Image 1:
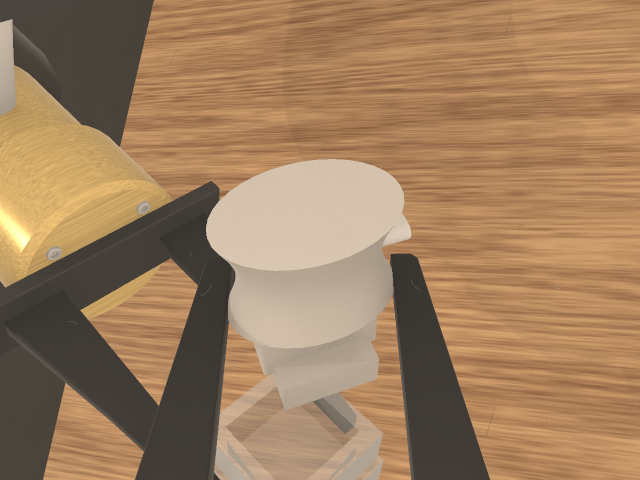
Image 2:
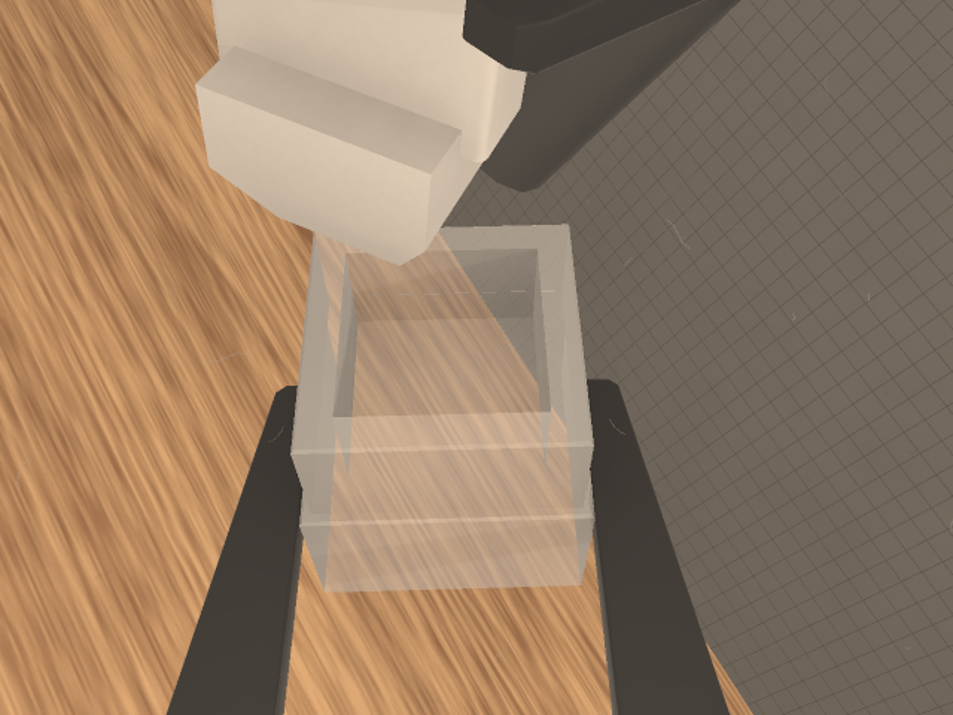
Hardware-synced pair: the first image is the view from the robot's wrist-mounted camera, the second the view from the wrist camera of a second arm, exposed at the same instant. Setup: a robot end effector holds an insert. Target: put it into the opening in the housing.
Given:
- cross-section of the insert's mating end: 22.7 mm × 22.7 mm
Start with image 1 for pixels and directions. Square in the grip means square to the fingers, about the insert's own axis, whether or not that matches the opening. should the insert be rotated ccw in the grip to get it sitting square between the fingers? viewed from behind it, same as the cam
no

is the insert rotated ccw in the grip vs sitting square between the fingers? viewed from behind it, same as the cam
yes

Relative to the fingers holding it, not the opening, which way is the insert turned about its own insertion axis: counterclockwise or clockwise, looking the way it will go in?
Counterclockwise

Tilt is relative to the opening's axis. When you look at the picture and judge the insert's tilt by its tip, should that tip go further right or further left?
The tip should go further left.

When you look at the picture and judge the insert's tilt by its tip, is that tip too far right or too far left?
The tip is too far right.

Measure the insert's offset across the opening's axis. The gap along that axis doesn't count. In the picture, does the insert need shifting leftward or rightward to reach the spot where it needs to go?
It needs shifting leftward.

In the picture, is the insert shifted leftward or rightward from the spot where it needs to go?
It's shifted rightward.

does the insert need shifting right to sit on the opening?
no

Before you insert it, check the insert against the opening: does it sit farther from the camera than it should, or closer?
Farther

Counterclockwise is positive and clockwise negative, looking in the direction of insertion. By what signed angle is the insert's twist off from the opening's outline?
-25°

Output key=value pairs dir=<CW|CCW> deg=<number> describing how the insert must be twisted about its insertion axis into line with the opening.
dir=CCW deg=25

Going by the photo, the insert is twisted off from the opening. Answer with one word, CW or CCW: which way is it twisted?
CW

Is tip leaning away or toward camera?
away
